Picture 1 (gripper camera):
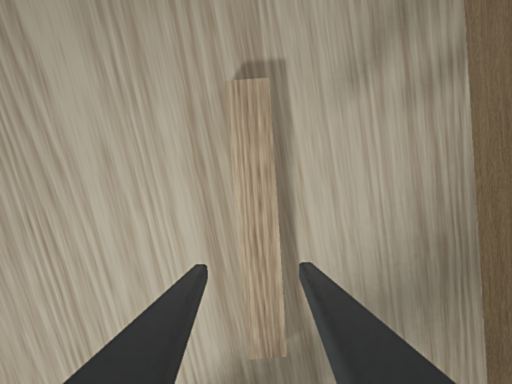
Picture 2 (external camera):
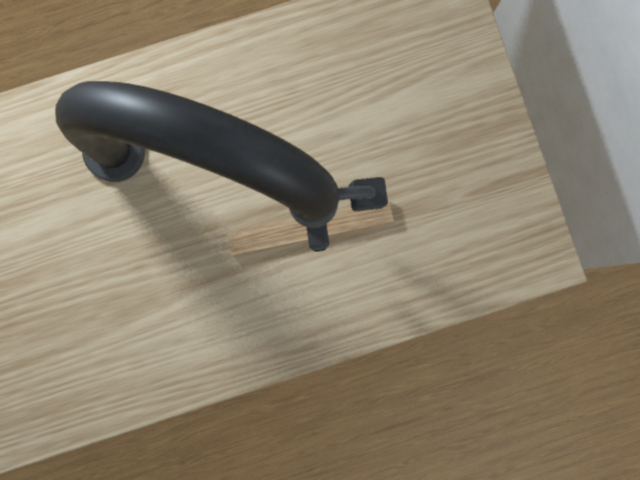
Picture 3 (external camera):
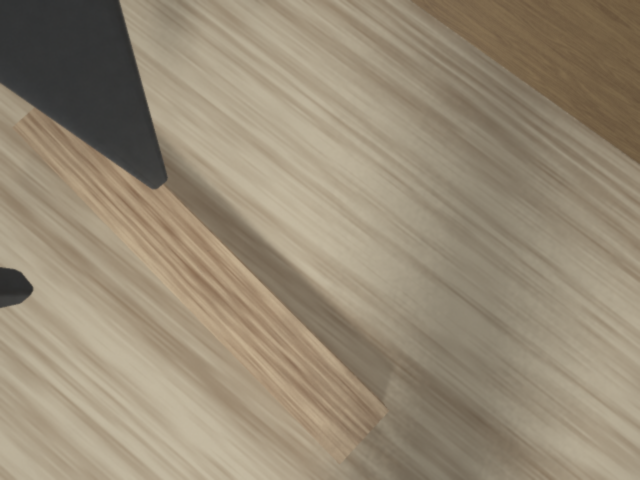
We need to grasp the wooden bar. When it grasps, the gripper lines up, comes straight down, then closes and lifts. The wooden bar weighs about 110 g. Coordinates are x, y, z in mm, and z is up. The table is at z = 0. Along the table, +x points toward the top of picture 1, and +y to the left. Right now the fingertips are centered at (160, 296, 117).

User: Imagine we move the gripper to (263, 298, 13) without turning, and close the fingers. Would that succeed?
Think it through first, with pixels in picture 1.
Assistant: Open fingertips: (222, 95) and (278, 94)
Their height above the table: 13 mm
Way in: clear.
The fingers overlap it by 9 mm from their tips.
Width at the pads: 34 mm
Once gripped, the pads press on it head-on.
Weight: about 110 g
Center of mass: (257, 226), 111 mm horizontally from the middle of where it's gripped
The pads can hold that.
Answer: Yes.

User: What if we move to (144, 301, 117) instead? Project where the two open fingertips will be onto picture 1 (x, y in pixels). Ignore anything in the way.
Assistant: (199, 300) and (289, 298)

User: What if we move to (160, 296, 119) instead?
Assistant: (207, 274) and (299, 272)
